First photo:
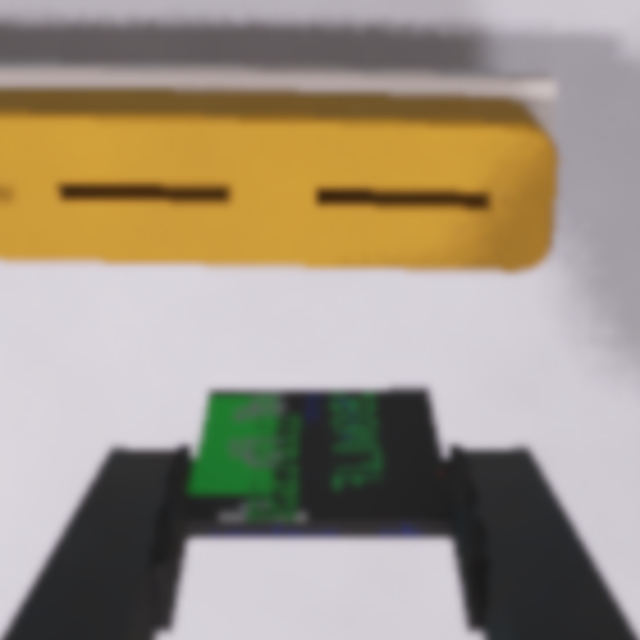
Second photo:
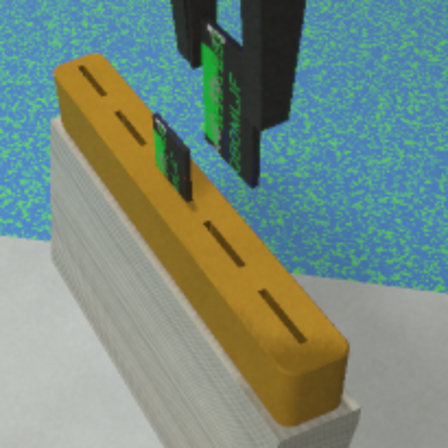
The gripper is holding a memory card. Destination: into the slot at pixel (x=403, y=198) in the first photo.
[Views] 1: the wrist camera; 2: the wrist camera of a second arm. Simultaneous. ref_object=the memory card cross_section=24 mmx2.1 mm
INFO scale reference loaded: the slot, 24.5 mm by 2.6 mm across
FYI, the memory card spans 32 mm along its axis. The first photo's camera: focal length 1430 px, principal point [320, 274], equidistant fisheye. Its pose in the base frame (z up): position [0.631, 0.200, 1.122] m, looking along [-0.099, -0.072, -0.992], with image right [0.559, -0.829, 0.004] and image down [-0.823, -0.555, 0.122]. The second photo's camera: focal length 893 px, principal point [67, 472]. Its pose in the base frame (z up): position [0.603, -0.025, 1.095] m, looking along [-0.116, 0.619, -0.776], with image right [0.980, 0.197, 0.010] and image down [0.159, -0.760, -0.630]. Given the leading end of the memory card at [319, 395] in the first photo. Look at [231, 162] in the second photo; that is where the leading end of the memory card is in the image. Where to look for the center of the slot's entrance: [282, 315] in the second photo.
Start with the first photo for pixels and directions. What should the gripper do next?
Move the memory card 13 mm right and 9 mm toward the camera. Then guide it straight in.
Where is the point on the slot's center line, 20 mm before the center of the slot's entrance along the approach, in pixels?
[412, 236]
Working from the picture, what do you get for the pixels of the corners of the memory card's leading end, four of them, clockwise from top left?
[208, 386], [429, 386], [429, 404], [209, 404]
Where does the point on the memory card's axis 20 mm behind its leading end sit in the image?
[319, 473]
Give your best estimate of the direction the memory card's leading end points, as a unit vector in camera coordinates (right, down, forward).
[0.00, -0.29, 0.96]
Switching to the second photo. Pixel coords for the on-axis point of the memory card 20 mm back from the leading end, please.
[231, 89]
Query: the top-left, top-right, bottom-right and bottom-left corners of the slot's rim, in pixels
[257, 291], [265, 288], [308, 341], [299, 344]
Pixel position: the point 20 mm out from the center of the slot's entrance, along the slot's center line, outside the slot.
[285, 262]
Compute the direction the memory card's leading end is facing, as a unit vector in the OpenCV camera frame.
[0.15, 0.57, 0.81]
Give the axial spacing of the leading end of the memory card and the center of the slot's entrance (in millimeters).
49 mm
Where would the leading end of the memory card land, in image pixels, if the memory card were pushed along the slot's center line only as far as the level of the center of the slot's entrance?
[231, 304]
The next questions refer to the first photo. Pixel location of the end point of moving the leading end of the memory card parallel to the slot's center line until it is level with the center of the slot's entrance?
[319, 268]
